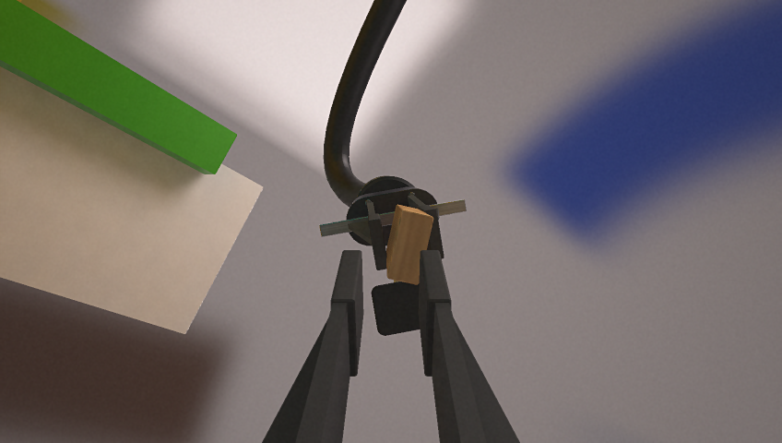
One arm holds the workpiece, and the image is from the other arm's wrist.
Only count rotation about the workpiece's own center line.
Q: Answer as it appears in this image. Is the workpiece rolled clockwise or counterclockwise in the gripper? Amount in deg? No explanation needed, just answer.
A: clockwise, 22.4°
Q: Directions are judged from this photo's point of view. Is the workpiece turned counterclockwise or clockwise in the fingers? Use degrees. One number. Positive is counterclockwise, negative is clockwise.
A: -22.4
